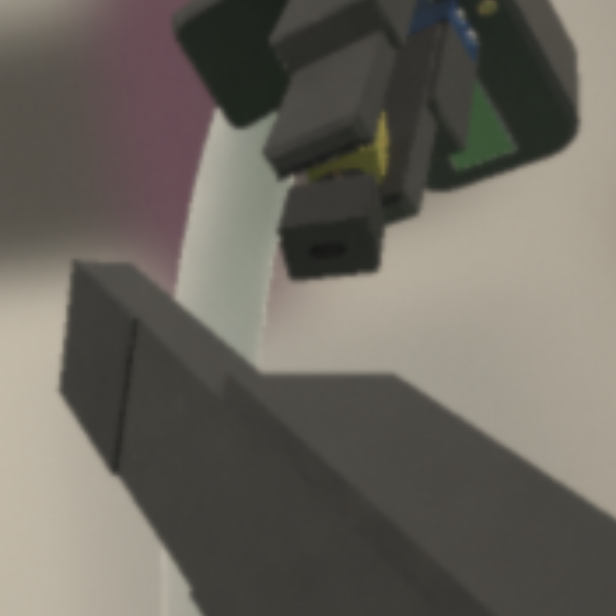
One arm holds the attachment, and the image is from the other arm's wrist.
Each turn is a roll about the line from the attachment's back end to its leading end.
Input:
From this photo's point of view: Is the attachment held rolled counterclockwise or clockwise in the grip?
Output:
Clockwise
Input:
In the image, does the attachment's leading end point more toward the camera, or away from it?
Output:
Toward
